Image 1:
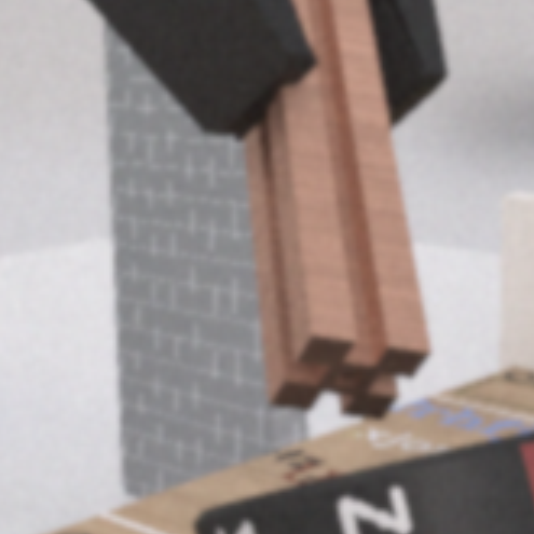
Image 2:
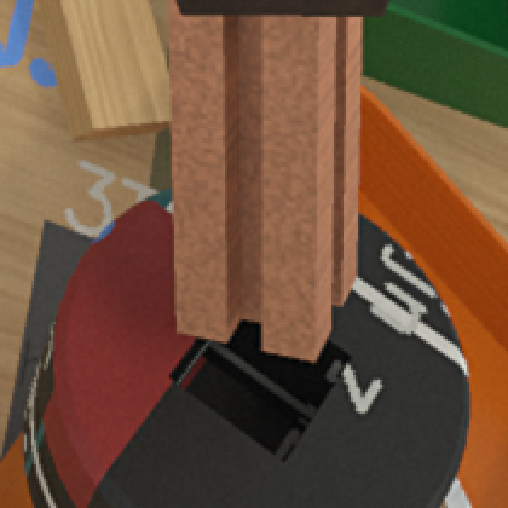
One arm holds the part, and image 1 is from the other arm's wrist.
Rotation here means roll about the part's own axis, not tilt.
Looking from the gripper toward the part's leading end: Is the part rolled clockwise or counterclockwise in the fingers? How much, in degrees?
18 degrees clockwise
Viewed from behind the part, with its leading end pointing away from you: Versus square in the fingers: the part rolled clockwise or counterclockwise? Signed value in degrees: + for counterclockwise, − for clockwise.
-18
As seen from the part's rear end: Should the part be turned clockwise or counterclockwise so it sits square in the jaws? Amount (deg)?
18 degrees counterclockwise
